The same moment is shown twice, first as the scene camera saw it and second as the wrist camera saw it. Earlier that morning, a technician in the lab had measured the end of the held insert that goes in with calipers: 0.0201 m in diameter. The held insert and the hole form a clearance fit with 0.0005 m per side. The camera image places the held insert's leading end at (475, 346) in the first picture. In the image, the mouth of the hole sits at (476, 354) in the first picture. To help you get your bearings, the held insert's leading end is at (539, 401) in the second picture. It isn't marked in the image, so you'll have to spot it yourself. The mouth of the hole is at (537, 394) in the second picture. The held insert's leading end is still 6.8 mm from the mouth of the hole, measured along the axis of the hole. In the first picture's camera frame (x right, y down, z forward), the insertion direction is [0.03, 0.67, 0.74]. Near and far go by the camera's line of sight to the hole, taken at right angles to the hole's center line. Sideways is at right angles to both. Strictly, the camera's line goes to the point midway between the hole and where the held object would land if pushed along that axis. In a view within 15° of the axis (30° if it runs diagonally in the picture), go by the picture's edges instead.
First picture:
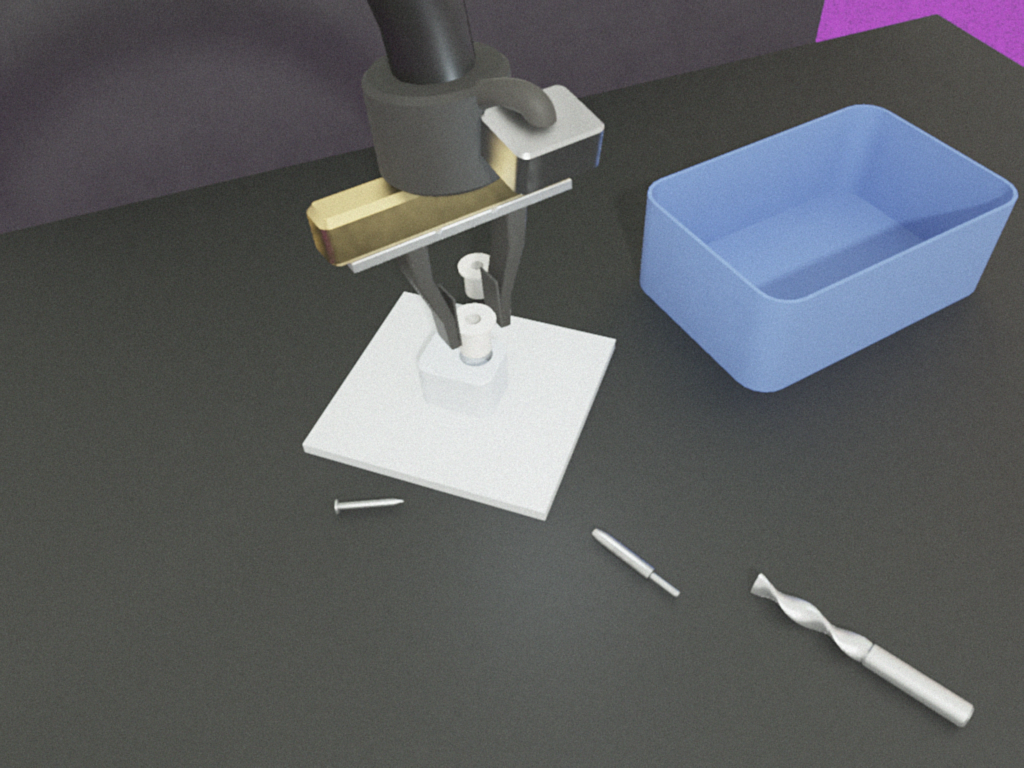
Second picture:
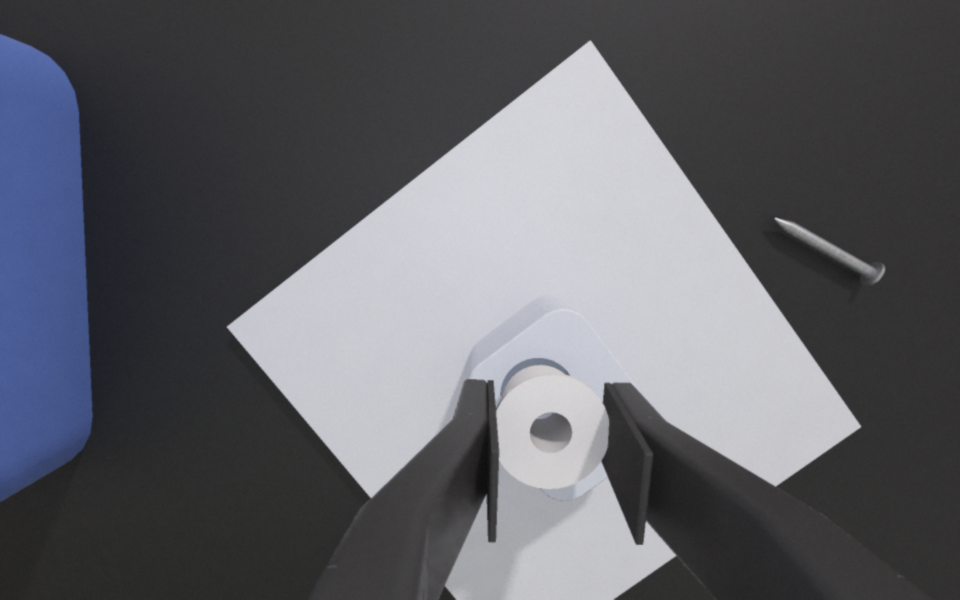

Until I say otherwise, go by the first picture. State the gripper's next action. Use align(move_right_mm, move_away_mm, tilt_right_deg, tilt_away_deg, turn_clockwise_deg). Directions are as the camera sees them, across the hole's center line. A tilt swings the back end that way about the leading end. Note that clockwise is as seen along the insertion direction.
align(-0.3, 0.0, 0, 0, 0)
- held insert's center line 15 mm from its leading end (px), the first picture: (474, 329)
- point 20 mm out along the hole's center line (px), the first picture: (473, 331)
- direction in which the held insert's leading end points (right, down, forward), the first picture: [0.03, 0.67, 0.74]
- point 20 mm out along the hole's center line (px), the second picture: (546, 418)
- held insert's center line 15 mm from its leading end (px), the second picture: (546, 420)
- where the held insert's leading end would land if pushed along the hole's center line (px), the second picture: (536, 394)
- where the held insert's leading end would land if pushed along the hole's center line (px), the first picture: (476, 354)
